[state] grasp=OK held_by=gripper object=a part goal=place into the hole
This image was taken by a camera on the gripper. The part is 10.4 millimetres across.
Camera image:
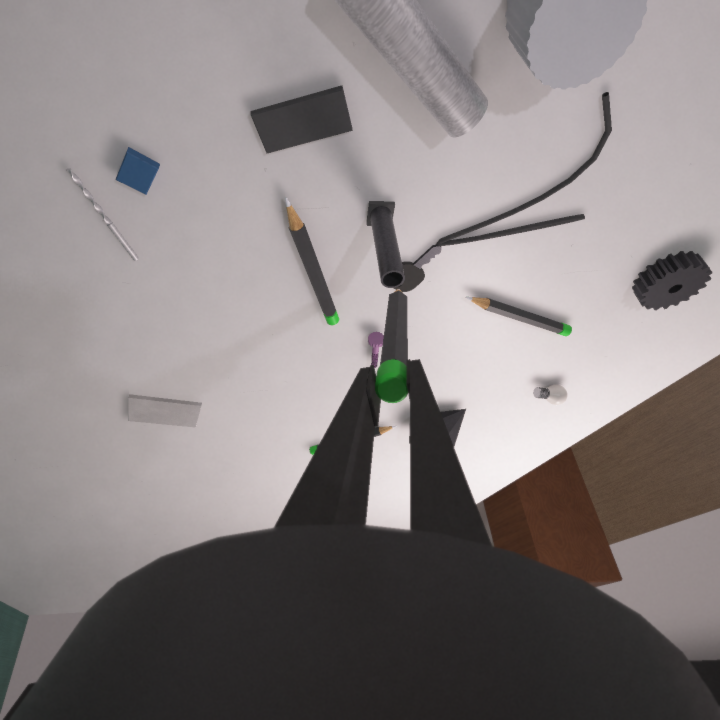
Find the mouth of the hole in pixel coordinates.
(392, 279)

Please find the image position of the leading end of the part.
(398, 289)

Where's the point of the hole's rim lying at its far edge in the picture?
(394, 286)

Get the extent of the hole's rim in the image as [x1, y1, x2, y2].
[382, 272, 402, 286]

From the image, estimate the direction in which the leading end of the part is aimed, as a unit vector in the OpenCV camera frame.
[0.10, -0.41, 0.91]

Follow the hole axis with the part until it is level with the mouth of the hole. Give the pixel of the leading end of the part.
(395, 277)

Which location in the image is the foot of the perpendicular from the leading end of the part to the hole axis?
(395, 291)

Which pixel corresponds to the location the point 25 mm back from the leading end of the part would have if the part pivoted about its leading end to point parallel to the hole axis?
(405, 325)

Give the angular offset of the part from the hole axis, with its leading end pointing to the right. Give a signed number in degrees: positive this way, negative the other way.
4

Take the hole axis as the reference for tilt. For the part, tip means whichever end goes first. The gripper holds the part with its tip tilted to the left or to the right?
The tip is tilted to the right.

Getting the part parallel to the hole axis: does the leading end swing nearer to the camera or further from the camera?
nearer

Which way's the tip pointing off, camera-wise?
Away from the camera.

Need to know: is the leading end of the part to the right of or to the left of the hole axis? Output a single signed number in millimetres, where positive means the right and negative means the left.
1.8

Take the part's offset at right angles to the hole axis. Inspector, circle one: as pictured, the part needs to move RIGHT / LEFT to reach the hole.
Left
